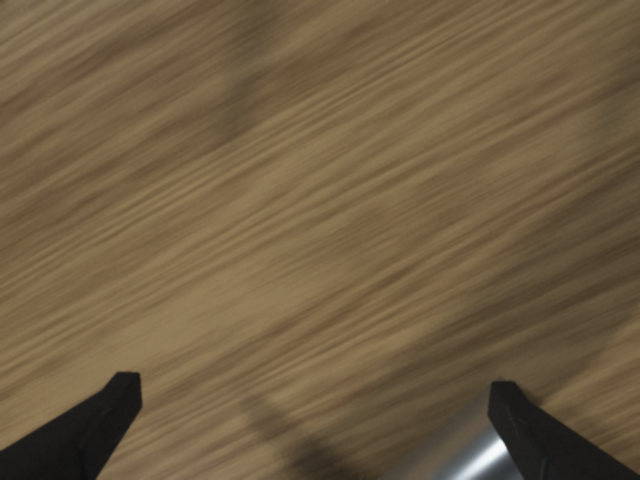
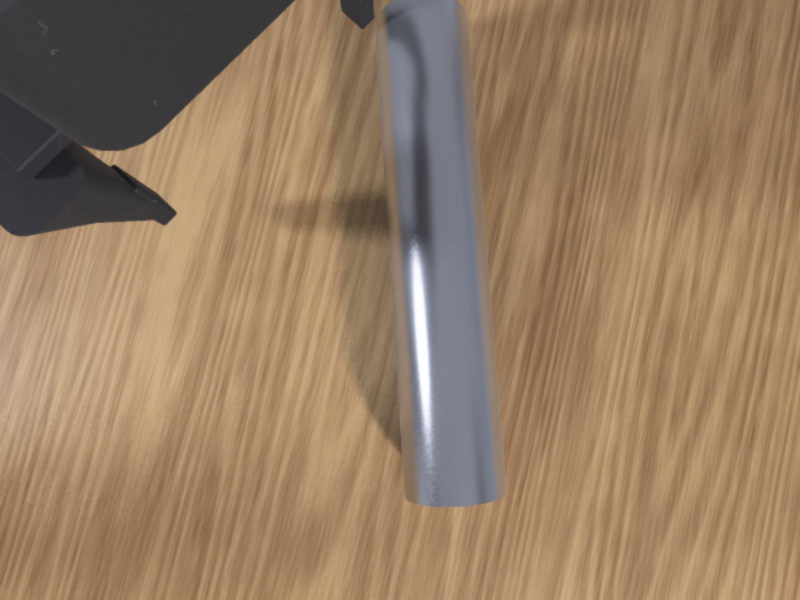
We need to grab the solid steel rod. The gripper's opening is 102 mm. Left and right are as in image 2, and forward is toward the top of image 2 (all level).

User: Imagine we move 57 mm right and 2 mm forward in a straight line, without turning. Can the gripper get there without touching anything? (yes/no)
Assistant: no
